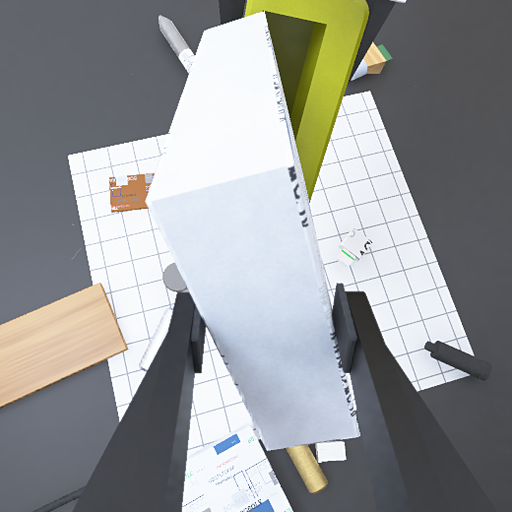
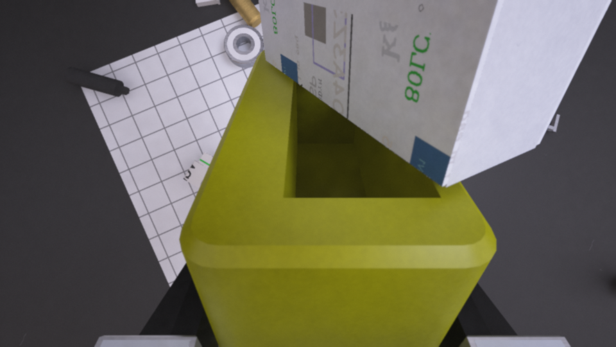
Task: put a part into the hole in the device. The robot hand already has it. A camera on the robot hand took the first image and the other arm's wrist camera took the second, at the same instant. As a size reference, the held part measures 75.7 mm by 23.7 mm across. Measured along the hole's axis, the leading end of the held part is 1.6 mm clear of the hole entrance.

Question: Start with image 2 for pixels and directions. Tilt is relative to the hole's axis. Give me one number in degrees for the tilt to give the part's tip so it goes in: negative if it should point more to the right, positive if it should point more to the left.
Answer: +2.5°
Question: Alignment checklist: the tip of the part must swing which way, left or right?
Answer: left
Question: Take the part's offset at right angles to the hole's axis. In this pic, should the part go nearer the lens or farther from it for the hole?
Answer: Nearer
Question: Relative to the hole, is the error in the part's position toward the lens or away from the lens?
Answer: Away from the lens
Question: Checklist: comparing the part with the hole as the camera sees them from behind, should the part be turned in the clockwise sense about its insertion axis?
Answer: Yes
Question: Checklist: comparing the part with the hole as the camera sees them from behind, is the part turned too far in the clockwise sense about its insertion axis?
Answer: No
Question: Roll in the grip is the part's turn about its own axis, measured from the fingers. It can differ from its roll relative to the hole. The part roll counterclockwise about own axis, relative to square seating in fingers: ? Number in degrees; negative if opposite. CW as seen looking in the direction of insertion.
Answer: +15.7
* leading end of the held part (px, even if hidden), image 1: (260, 116)
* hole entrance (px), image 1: (272, 115)
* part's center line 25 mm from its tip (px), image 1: (261, 139)
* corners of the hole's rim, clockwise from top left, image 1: (262, 10), (327, 24), (280, 198), (229, 188)
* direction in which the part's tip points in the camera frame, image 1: [0.01, -0.60, 0.80]
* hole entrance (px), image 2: (339, 97)
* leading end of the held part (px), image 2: (360, 90)
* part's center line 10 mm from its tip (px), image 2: (362, 51)
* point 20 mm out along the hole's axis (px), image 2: (345, 12)
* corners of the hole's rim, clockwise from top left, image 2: (295, 54), (363, 54), (441, 198), (283, 198)
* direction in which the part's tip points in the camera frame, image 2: [0.04, 0.80, 0.59]
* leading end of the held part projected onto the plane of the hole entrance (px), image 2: (359, 96)
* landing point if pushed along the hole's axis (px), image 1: (260, 114)
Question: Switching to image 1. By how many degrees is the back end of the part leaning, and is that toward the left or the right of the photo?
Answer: 2.5°, toward the right.
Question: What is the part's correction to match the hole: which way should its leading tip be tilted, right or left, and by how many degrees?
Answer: Right, 2.5 degrees
